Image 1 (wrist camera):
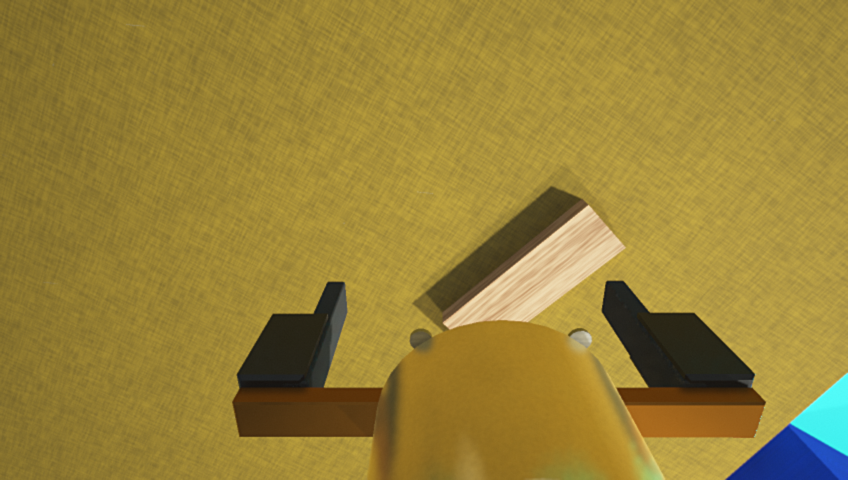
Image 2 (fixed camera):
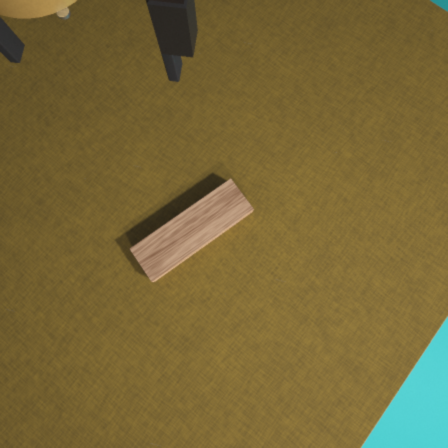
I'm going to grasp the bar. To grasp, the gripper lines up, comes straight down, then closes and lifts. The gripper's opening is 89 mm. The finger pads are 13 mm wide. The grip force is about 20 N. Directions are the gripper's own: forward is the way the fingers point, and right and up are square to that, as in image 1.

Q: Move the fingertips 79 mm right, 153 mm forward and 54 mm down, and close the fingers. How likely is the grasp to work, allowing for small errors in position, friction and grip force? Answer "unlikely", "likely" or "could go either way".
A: could go either way

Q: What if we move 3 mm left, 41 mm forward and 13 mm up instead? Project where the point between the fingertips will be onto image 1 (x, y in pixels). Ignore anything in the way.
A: (458, 220)

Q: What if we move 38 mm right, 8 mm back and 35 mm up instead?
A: (605, 208)
